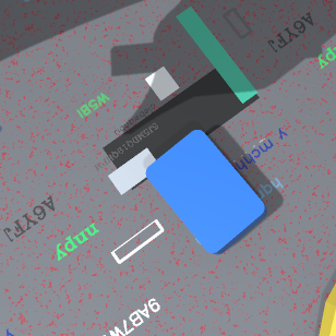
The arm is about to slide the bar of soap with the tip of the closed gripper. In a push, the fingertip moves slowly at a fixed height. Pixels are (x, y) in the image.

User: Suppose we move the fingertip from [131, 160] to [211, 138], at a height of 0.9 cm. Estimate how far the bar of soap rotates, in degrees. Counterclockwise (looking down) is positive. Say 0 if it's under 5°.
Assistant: -18
